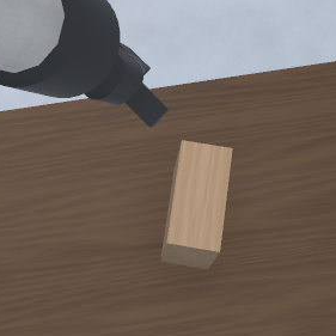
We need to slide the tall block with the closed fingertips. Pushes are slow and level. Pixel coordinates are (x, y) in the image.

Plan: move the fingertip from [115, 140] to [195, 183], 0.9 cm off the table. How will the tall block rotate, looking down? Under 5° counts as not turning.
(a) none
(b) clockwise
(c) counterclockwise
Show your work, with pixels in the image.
In the image, it goes mostly right.
The center of mass is at [195, 206]. Projected to the push's height, it's at [191, 214].
The push's line passes above the center of mass.
Pushing right, above the center of mass, turns it clockwise.
Answer: b
